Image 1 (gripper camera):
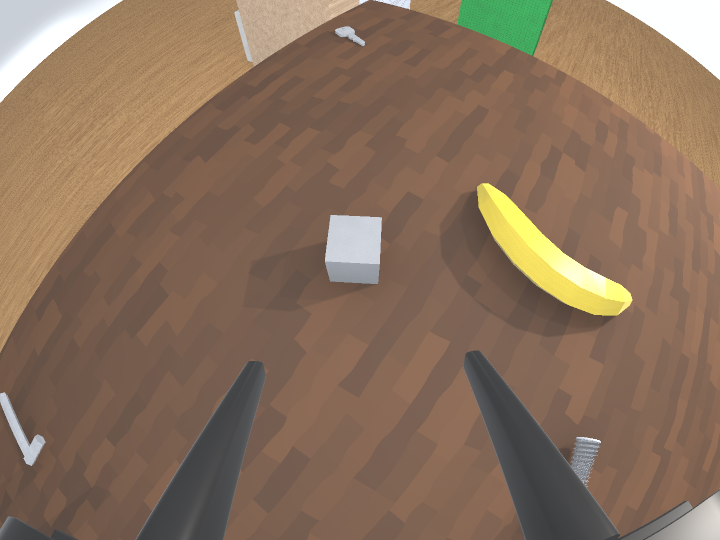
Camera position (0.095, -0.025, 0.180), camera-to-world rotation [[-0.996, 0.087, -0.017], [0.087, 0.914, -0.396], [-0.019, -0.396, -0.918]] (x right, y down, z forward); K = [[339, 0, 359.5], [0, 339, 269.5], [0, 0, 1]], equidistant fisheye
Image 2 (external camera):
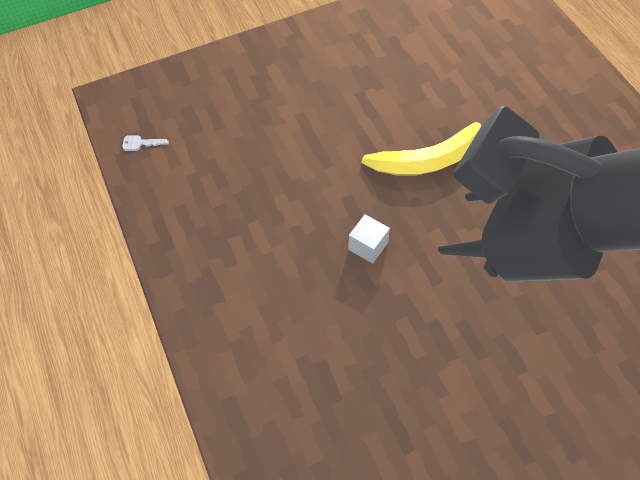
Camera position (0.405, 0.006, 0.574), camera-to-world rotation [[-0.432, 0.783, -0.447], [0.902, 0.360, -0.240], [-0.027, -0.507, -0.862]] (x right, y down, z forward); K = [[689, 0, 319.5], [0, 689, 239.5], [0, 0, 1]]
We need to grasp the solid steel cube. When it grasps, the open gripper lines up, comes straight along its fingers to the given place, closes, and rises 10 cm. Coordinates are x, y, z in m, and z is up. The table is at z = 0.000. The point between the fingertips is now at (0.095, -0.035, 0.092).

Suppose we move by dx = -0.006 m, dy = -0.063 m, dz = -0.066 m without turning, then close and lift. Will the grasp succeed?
Yes

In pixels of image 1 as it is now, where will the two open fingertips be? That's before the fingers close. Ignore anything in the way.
(313, 259) and (417, 254)

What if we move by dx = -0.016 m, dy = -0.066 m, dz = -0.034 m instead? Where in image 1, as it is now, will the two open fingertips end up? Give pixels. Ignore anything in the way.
(325, 218) and (448, 214)

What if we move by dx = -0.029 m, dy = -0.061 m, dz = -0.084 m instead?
(359, 272) and (452, 268)

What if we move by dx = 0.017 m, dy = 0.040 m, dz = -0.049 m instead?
(265, 480) and (399, 480)

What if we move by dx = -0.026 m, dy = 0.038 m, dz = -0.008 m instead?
(374, 498) and (551, 469)
